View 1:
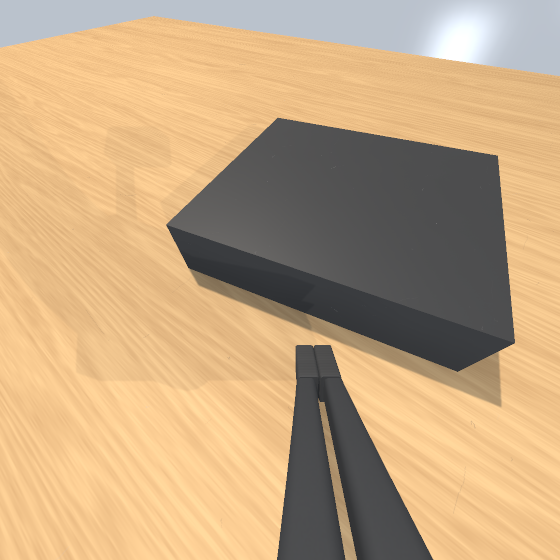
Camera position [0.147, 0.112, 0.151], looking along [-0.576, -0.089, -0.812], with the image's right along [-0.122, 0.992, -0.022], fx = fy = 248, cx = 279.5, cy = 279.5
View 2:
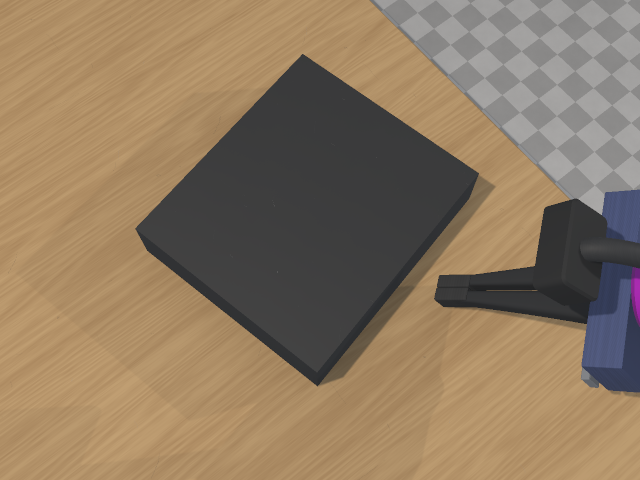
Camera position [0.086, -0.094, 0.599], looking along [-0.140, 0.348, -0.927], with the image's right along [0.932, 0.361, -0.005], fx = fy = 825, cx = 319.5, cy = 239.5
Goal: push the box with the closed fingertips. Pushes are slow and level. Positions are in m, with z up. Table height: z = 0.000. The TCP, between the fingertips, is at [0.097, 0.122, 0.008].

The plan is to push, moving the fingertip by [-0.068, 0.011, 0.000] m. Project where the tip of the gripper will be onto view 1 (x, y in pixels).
[332, 266]

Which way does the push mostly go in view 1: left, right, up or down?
up

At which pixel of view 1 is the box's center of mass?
[344, 211]

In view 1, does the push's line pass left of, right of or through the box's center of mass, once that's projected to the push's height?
Through it

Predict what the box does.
It slides along with almost no turn.

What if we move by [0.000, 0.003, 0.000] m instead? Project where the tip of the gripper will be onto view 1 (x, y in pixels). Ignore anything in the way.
[318, 357]
